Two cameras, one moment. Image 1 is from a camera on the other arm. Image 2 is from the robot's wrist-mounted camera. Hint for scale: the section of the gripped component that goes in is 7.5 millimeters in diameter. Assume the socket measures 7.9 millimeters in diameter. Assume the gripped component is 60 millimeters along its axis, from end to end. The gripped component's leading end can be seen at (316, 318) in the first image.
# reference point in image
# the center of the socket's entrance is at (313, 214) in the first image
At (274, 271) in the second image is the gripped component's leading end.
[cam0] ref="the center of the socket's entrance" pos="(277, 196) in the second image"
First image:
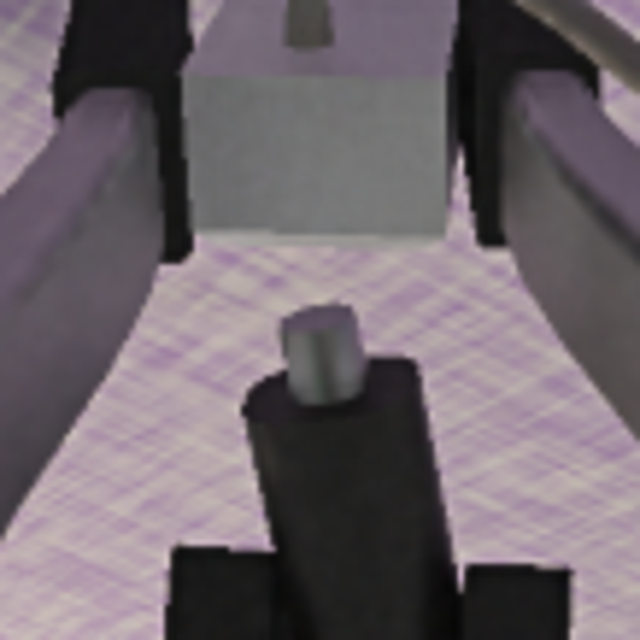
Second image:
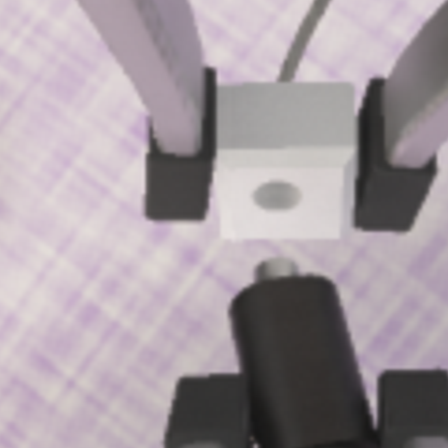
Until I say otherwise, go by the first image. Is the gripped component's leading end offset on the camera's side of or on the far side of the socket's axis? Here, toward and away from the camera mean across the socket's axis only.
far side

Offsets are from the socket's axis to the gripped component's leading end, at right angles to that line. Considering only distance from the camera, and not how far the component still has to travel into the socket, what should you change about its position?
Move it closer to the camera

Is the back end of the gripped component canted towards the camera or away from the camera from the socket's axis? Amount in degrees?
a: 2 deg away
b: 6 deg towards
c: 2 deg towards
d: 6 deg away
b

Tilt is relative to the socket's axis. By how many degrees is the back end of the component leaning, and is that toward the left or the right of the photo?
10°, toward the right.

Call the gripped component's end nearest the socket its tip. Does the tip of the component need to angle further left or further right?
Further right
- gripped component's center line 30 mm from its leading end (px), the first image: (374, 598)
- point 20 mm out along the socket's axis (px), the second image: (278, 303)
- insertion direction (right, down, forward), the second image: [-0.02, -0.91, 0.41]
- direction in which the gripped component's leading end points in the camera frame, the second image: [-0.20, -0.86, 0.47]
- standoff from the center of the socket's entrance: 11.9 mm
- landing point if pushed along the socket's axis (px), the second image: (274, 210)
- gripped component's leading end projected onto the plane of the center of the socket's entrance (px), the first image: (313, 199)
